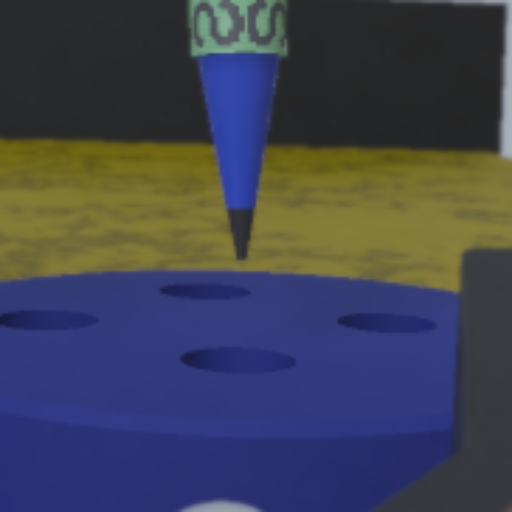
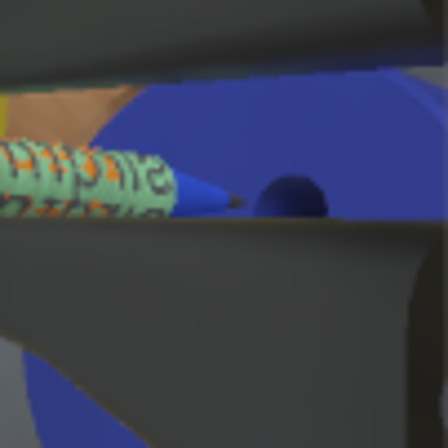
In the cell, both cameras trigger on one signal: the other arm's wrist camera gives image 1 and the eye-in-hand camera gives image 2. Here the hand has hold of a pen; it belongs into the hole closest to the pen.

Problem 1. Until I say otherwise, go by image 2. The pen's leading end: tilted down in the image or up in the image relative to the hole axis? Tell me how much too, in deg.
Up, 6°
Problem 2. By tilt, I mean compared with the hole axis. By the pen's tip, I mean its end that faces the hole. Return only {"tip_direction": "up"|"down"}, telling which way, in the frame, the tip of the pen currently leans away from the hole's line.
{"tip_direction": "up"}
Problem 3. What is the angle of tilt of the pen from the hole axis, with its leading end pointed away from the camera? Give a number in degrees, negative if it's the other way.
1
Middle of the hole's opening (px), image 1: x=238, y=359
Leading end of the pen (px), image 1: x=241, y=259
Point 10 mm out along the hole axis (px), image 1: x=241, y=267
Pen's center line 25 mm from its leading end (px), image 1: x=238, y=27
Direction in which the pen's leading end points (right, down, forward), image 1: [0.02, 1.00, -0.06]
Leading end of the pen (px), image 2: x=244, y=203
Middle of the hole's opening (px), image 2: x=289, y=215
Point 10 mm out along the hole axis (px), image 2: x=247, y=203
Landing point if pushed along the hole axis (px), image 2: x=289, y=215
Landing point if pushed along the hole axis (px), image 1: x=237, y=359
